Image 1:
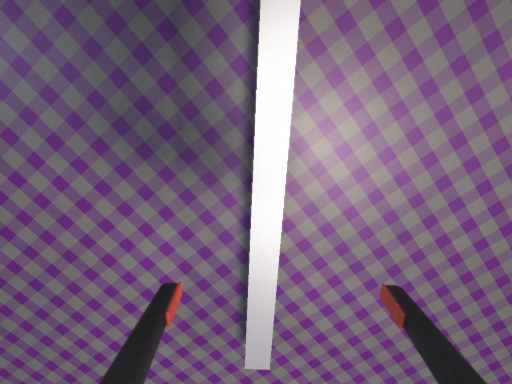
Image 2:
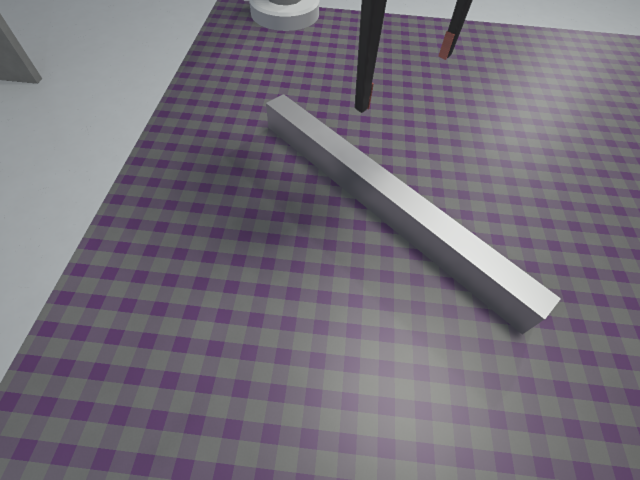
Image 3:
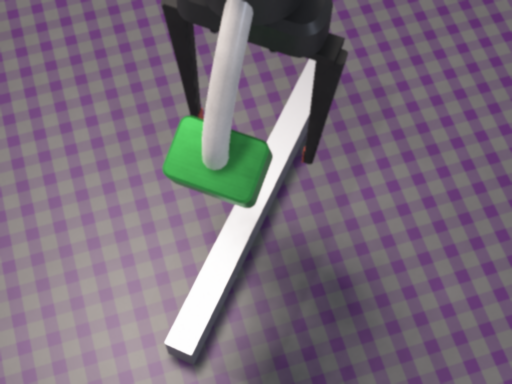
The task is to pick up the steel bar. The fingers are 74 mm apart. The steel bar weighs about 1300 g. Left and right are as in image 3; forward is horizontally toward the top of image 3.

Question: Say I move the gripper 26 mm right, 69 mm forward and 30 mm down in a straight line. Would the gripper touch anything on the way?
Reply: No.
